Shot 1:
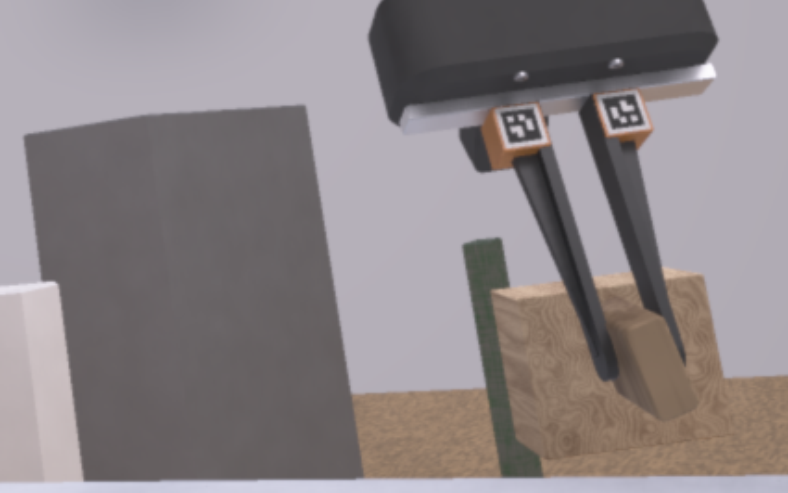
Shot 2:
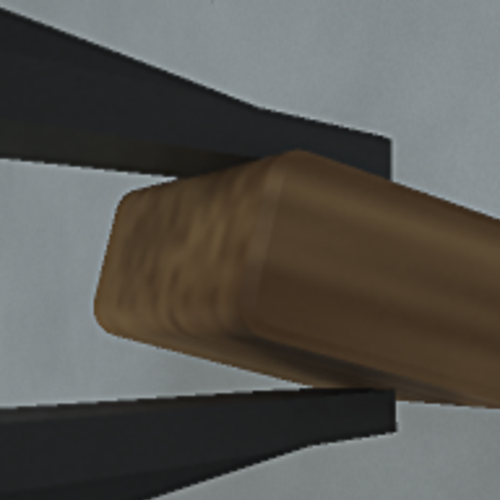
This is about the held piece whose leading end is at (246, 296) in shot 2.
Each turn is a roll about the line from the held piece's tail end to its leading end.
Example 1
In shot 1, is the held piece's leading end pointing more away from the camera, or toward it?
toward

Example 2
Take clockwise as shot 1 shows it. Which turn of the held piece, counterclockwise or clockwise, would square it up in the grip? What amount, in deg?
clockwise, 14.8°

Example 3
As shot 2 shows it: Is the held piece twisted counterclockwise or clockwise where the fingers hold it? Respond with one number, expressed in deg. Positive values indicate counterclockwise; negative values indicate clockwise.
-14.8

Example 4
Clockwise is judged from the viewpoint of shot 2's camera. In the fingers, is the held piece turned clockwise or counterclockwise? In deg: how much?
clockwise, 14.8°

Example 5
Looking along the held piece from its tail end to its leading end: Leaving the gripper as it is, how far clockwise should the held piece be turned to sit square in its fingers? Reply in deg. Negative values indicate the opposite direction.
-14.8
